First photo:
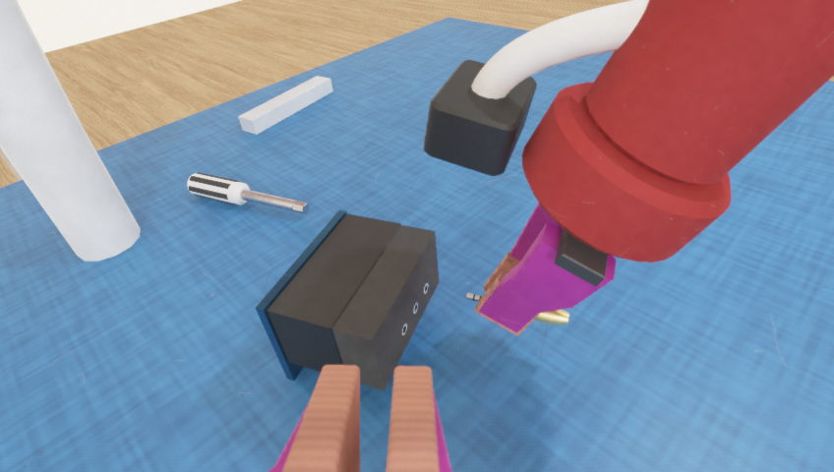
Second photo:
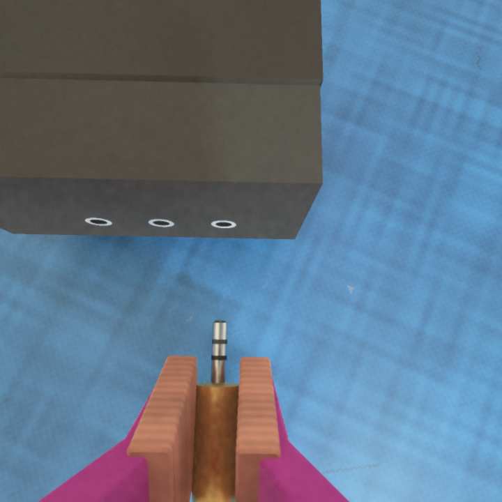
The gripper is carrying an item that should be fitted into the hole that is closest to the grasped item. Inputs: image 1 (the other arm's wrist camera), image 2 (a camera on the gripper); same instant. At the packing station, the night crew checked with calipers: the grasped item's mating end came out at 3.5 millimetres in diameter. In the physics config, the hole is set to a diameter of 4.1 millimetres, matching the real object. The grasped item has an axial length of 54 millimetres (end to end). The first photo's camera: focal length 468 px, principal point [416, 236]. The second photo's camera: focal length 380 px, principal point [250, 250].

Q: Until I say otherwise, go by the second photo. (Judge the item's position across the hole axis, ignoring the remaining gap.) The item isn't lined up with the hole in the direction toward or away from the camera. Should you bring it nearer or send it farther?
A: Farther
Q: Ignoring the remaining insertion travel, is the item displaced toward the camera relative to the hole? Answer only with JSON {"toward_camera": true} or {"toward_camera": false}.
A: {"toward_camera": true}
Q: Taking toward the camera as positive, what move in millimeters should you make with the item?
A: -1.5 mm
